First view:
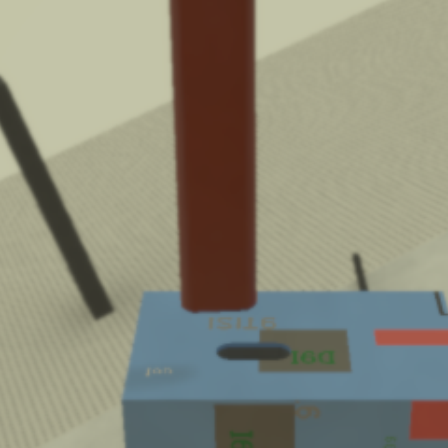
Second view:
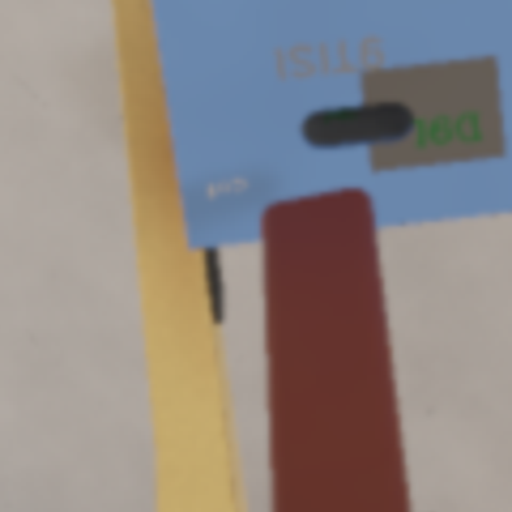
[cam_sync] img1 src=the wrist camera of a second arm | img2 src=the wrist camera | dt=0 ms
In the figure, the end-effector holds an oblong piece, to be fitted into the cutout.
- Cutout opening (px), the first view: [253, 351]
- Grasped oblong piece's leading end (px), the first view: [219, 307]
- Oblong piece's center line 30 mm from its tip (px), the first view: [213, 38]
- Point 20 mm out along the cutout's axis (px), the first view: [252, 192]
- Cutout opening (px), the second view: [357, 125]
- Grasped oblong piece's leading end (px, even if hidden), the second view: [316, 209]
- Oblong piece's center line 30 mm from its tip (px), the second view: [336, 451]
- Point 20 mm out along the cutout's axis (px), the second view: [375, 270]
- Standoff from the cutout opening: 7.3 mm
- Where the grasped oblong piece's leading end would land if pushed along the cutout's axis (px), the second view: [312, 159]
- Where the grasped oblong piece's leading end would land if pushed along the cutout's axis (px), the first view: [220, 363]

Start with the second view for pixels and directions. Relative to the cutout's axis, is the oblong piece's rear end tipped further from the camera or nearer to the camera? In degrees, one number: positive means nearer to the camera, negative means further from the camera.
+1.8

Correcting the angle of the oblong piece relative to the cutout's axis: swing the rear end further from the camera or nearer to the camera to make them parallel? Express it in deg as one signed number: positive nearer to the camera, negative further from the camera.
-1.8

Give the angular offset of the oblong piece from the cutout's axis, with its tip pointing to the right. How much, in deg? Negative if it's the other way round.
0.0

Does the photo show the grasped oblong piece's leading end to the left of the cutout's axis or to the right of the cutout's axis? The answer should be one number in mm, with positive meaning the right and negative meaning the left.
-3.6

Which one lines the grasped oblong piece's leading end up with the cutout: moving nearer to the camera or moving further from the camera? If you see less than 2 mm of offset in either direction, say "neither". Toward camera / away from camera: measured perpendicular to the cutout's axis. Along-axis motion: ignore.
Nearer

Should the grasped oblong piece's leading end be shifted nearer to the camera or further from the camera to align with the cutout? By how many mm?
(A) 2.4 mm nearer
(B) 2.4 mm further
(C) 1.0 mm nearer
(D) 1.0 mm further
A
